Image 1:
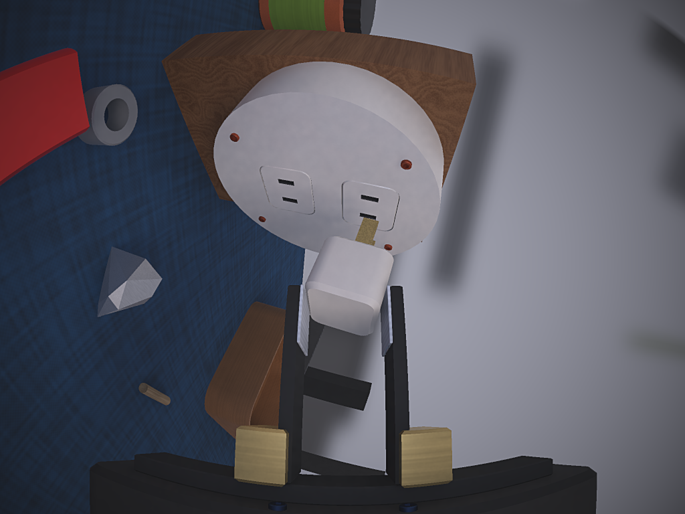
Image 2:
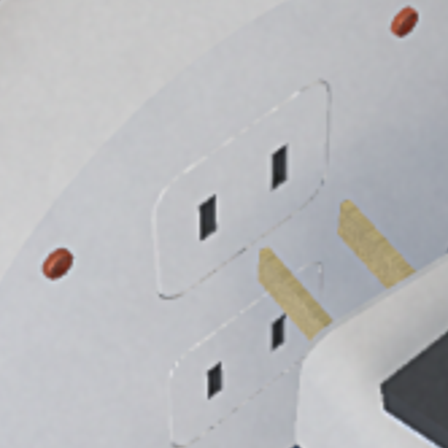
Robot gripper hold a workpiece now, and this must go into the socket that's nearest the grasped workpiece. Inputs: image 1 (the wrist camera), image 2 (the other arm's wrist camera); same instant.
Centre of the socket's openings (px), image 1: (368, 207)
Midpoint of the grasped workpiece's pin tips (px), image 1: (369, 230)
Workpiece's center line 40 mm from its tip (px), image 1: (340, 313)
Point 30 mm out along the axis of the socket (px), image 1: (352, 265)
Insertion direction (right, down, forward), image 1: [0.26, -0.84, 0.47]
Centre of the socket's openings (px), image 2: (244, 192)
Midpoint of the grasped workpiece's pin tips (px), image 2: (301, 238)
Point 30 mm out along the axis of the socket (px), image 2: (404, 330)
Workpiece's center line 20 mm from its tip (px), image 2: (398, 347)
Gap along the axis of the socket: 12 mm
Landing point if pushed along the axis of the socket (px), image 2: (236, 182)
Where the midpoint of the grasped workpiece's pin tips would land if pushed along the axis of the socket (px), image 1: (376, 207)

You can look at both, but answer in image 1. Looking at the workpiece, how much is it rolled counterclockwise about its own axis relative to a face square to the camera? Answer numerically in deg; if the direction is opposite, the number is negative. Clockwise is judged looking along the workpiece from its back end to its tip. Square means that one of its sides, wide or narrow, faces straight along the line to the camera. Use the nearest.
+7

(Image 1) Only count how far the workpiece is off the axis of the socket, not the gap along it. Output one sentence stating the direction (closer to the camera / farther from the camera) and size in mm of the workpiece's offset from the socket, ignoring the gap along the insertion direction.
The workpiece is 2 mm closer to the camera.

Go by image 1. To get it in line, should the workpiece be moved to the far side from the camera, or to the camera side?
To the far side from the camera, 2 mm.

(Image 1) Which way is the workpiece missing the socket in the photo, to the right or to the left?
It's missing it to the right.

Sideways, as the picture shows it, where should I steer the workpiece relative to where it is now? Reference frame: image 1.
Further left

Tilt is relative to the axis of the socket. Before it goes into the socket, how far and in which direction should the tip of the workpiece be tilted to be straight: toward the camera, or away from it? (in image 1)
6° toward the camera

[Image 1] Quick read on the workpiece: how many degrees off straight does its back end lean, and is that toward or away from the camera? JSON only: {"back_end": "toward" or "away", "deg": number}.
{"back_end": "toward", "deg": 6}

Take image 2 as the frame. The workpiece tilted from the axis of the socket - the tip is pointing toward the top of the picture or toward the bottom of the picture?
Up
